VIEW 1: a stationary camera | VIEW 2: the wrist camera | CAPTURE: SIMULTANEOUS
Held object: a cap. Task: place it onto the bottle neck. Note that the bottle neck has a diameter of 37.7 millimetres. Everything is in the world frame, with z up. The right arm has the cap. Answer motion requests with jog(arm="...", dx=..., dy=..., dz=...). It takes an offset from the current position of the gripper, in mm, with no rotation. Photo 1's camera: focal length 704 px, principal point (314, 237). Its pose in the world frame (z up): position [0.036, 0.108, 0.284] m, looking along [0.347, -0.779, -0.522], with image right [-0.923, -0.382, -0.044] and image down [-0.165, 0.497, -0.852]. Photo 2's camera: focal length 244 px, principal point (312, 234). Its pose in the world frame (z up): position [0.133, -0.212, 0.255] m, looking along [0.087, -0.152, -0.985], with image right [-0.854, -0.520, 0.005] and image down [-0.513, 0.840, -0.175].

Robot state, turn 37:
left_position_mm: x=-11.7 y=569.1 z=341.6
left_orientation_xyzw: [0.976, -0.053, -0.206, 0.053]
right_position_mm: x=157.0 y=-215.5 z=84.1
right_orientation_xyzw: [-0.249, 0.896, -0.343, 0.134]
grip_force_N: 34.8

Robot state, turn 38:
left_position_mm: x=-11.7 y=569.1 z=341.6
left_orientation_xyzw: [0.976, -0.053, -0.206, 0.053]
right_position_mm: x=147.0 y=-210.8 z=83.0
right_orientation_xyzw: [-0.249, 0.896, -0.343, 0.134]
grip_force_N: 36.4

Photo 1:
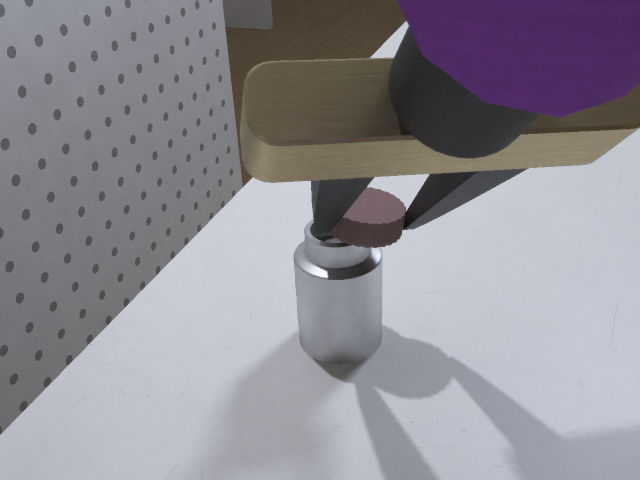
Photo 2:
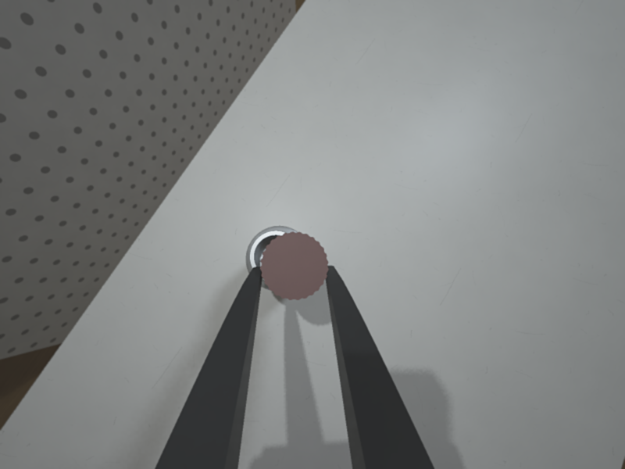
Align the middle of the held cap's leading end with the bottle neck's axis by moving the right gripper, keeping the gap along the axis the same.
jog(arm="right", dx=15.4, dy=0.5, dz=0.0)

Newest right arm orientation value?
[-0.249, 0.896, -0.343, 0.134]
